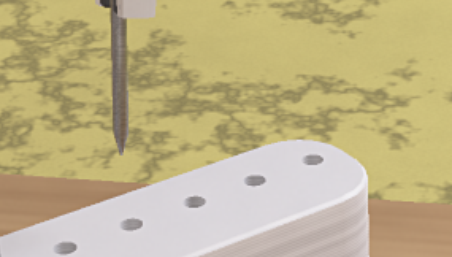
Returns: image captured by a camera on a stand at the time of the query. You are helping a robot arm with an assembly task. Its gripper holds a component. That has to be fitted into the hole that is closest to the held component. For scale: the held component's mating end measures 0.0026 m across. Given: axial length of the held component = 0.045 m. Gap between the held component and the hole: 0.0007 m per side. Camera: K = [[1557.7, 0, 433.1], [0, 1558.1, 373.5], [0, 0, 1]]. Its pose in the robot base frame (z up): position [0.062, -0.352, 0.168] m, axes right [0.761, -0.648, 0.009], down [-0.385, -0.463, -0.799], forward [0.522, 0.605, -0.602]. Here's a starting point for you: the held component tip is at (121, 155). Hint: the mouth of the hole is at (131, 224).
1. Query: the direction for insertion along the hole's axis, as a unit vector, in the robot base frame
[0.00, 0.00, -1.00]
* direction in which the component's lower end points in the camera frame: [-0.06, 0.93, 0.38]
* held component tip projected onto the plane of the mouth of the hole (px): (130, 225)

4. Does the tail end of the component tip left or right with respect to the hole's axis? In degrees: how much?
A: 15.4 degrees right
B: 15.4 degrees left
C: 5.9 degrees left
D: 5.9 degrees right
D

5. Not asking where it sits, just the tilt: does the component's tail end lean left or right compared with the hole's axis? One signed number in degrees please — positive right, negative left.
5.9

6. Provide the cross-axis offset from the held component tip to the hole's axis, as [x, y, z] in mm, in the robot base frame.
[0.4, 0.3, 0.0]
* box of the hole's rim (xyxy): [119, 218, 142, 230]

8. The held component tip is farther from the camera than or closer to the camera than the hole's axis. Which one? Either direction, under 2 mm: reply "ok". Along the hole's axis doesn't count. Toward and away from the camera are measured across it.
ok
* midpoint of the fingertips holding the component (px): (124, 10)
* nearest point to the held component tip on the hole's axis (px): (122, 153)

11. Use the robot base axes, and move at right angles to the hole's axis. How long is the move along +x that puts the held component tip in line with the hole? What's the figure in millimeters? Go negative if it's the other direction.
0

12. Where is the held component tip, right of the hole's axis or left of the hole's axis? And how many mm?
0 mm

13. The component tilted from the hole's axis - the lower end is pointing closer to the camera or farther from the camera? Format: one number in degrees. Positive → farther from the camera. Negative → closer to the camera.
-14.0

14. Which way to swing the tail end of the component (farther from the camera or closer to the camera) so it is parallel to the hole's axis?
closer
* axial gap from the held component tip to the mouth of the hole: 14 mm
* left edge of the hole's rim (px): (119, 225)
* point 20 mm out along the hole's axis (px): (118, 123)
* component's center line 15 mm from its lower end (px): (119, 67)
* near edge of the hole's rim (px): (132, 230)
